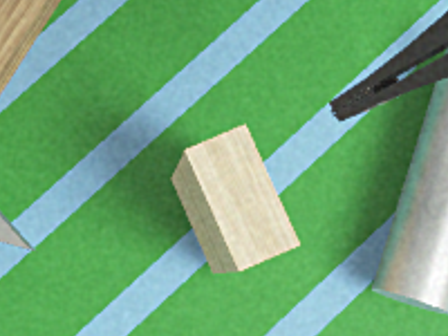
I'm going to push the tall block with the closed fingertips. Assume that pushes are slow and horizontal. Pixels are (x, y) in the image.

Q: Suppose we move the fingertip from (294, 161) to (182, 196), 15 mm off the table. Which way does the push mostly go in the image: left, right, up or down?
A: left

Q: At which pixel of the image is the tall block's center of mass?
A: (227, 207)

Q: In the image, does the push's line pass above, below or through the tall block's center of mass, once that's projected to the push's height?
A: Above it

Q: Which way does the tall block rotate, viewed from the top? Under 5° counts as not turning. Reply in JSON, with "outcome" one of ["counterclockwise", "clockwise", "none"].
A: {"outcome": "counterclockwise"}
